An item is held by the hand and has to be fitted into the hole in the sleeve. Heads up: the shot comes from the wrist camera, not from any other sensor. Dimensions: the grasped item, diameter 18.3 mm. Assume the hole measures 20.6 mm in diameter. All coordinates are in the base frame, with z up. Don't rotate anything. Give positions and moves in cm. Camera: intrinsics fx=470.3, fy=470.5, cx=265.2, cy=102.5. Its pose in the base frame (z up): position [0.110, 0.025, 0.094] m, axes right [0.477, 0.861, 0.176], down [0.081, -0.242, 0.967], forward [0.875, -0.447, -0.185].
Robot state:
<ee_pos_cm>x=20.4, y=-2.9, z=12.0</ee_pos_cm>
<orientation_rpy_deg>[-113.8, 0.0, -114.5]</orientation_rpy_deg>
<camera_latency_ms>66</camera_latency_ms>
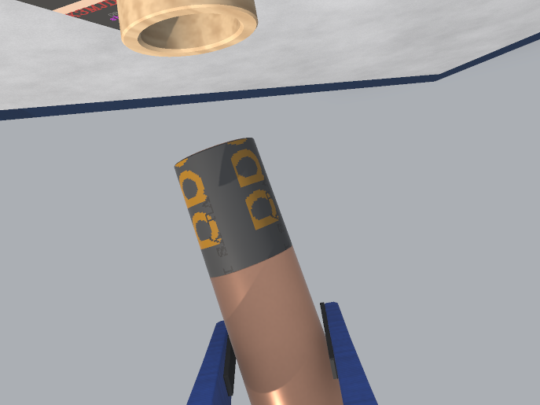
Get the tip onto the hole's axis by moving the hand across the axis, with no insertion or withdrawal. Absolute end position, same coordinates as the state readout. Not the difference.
x=19.6, y=-2.4, z=12.0
